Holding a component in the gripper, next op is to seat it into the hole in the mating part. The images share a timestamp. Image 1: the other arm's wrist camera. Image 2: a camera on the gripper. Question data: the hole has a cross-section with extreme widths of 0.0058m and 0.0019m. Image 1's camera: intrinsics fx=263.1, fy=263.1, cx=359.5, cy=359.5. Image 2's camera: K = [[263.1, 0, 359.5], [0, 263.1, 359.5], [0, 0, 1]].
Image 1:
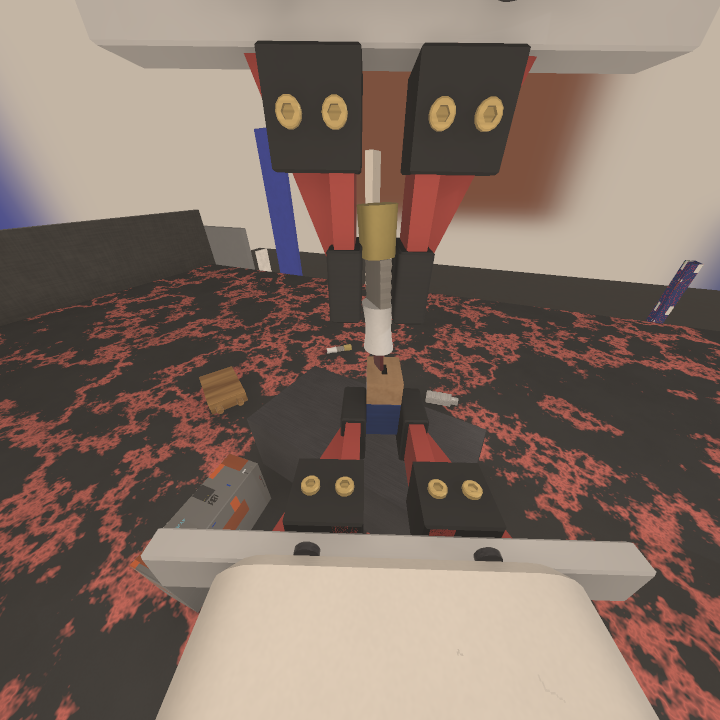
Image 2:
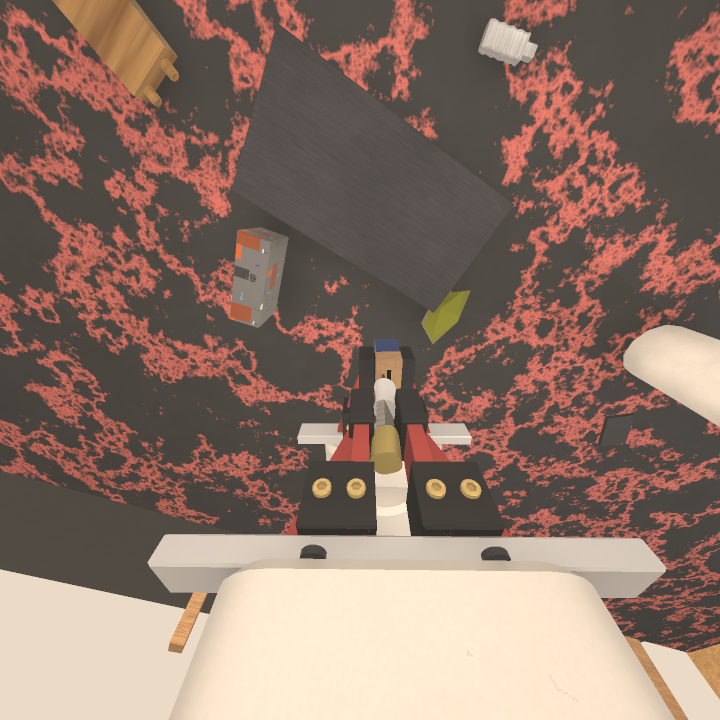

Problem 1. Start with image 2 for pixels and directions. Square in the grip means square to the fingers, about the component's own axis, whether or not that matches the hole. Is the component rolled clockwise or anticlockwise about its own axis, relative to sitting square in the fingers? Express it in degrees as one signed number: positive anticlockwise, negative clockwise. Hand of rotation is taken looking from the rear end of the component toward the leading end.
23
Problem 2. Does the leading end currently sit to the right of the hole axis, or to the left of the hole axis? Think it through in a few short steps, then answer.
Leading end at [384, 378], hole at [388, 375]
Gap along the axis ≈ 1.5 mm
Pushed straight in, it lands at [384, 376]
Its miss has a component of 4.6 px to the left
Scale that way ≈ 2.2 px/mm
Offset = 4.6 / 2.2 = 2.1 mm
Answer: Left
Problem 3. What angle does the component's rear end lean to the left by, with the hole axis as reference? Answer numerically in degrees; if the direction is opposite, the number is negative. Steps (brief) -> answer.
Leading end at [384, 378]
30 mm back along its center line: [385, 424]
If it were straight, that would be at [390, 424]
The difference has a component of 5.0 px to the left
At about 2.85 px/mm, that's 5.0 / 2.85 = 1.8 mm
Its rear end leans asin(1.8 / 30) = 3° that way, so its leading end points to the right
Answer: 3
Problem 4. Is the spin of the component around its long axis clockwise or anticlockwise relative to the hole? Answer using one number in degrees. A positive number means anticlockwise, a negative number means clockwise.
23
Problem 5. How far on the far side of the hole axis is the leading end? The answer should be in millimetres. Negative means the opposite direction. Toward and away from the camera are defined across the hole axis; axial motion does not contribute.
0.3
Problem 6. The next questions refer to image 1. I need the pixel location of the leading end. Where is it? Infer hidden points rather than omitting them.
[378, 366]
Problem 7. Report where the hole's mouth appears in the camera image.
[384, 369]
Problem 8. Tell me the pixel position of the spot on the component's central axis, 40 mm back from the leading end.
[377, 235]
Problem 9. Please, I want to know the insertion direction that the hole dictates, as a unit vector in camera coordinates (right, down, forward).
[-0.01, 0.83, 0.56]
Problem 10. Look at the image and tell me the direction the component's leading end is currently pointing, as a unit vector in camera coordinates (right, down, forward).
[0.05, 0.83, 0.56]
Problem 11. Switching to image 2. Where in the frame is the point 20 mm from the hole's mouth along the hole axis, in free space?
[393, 402]
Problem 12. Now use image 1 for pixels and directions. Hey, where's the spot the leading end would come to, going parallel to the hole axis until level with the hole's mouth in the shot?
[378, 370]
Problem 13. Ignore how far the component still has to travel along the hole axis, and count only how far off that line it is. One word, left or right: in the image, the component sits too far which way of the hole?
left
